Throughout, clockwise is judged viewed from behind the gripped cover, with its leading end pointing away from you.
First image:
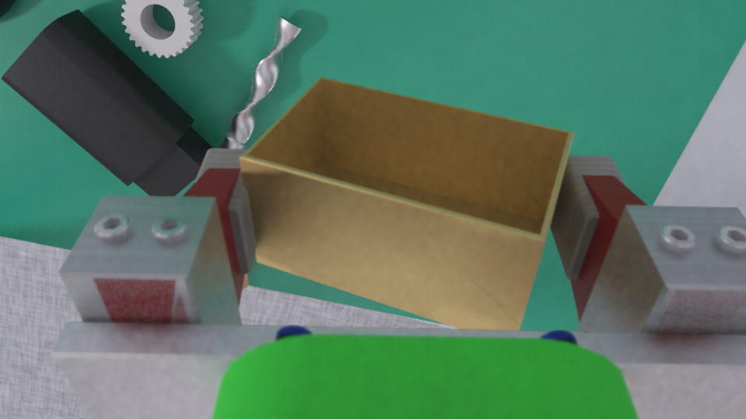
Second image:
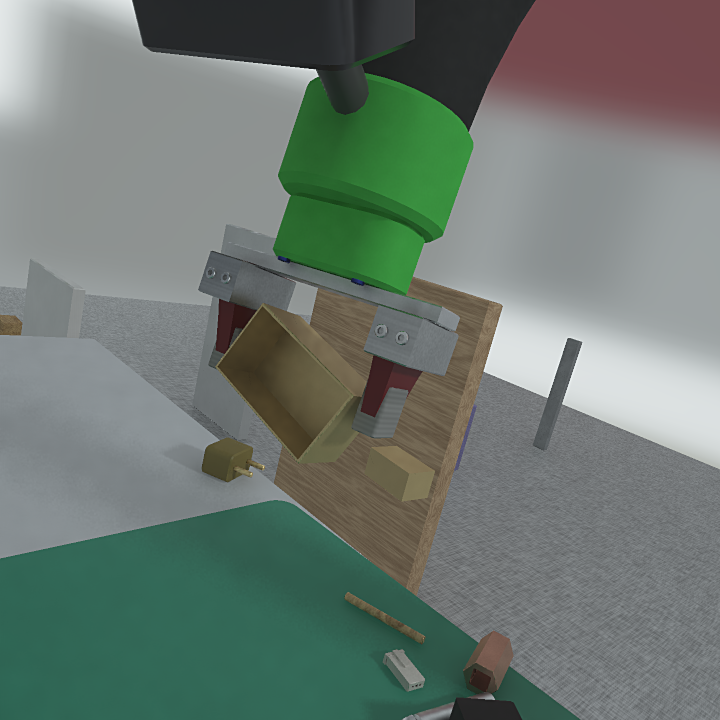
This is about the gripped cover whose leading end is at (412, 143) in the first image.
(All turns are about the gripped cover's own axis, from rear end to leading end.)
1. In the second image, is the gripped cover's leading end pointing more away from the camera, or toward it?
Toward
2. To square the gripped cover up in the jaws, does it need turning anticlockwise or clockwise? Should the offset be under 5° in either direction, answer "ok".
Clockwise
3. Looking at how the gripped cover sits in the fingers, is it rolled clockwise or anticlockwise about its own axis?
Anticlockwise
